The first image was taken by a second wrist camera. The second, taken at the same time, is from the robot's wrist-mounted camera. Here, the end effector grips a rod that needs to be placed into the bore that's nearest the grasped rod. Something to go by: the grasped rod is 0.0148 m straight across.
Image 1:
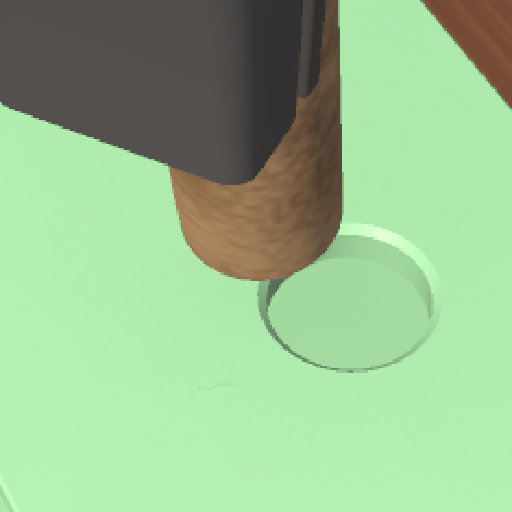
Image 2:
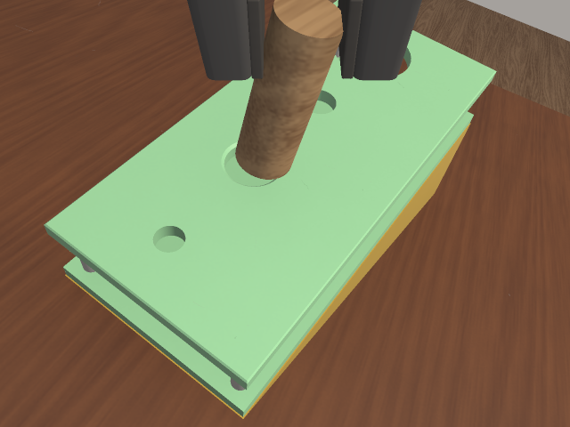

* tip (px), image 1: (260, 208)
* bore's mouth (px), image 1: (349, 295)
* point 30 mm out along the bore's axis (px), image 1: (366, 69)
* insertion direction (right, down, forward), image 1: [0.04, 0.51, 0.86]
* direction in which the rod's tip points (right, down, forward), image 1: [0.10, 0.38, 0.92]
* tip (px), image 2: (263, 157)
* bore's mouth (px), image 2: (252, 162)
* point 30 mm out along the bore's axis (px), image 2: (259, 78)
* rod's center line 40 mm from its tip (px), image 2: (307, 24)
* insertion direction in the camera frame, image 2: [-0.10, 0.59, 0.80]
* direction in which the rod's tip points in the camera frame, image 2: [-0.24, 0.58, 0.78]
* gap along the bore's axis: 11.5 mm
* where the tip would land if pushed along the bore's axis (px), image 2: (261, 185)
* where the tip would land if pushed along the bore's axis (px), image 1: (261, 285)
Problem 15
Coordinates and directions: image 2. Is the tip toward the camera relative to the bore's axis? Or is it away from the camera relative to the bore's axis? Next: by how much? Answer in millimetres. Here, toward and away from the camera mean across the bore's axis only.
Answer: toward, 8.0 mm
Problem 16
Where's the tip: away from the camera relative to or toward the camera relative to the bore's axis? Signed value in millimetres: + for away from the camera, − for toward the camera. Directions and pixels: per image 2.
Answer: -8.0
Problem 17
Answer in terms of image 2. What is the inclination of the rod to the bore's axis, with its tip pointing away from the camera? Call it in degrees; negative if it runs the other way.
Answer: -1
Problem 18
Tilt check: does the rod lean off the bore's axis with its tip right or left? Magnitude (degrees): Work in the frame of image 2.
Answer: left, 9°
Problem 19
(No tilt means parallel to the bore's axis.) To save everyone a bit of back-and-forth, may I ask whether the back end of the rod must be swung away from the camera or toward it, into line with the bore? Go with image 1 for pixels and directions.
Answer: Away
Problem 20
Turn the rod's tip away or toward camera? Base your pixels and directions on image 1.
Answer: toward
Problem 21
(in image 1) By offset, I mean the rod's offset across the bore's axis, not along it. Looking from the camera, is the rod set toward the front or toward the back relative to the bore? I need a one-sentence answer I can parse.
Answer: It is set toward the back.
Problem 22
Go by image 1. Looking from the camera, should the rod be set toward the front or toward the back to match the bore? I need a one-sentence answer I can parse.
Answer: It should be set toward the front.
